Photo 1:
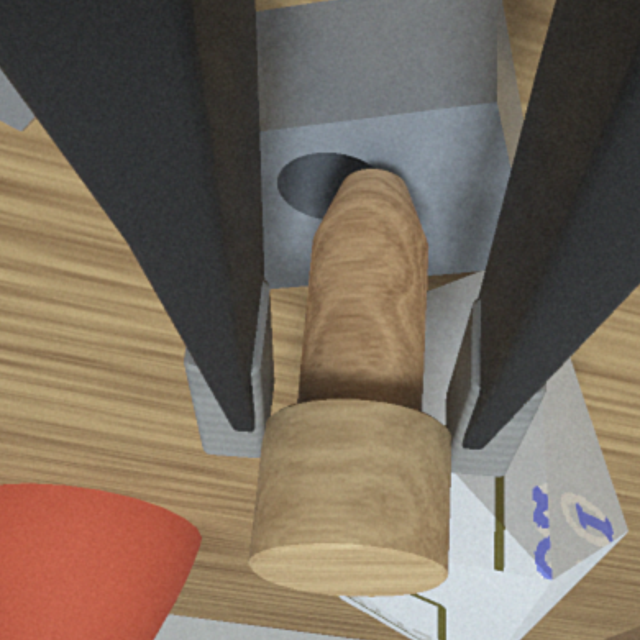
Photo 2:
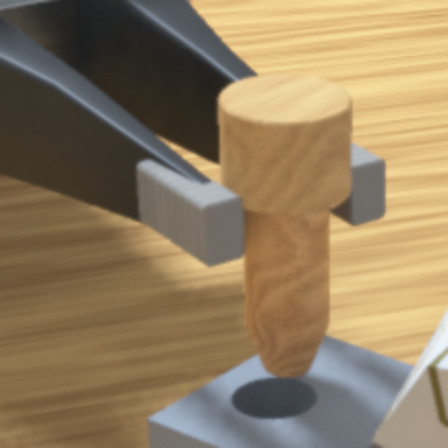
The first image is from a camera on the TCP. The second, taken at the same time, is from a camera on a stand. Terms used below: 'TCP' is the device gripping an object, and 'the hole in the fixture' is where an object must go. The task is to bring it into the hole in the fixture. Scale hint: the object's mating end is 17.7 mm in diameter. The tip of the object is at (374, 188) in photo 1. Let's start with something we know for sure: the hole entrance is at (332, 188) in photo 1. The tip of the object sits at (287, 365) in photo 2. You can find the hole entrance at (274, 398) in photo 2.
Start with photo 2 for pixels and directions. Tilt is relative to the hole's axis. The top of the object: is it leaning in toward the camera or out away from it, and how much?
In toward the camera, 2 degrees
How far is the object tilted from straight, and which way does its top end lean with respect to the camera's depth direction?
2 degrees, top end toward the camera
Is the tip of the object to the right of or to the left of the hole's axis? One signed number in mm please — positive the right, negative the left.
+3.0
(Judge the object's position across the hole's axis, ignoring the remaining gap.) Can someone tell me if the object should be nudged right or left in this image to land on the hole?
It should be nudged left.
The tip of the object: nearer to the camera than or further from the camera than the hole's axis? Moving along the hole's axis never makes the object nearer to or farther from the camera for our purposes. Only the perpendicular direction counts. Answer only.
further
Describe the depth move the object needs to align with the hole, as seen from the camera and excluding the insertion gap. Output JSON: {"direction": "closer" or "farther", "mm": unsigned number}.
{"direction": "closer", "mm": 8.0}
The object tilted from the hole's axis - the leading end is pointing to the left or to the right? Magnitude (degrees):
1° left
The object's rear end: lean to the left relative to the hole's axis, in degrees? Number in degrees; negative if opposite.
-1
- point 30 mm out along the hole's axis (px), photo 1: (317, 350)
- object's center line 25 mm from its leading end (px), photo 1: (364, 330)
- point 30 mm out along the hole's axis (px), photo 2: (270, 269)
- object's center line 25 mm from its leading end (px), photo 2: (286, 261)
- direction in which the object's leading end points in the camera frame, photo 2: [-0.06, 0.87, 0.50]
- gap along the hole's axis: 3.3 mm
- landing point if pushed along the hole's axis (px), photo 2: (287, 379)
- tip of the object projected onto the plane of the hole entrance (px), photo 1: (375, 171)
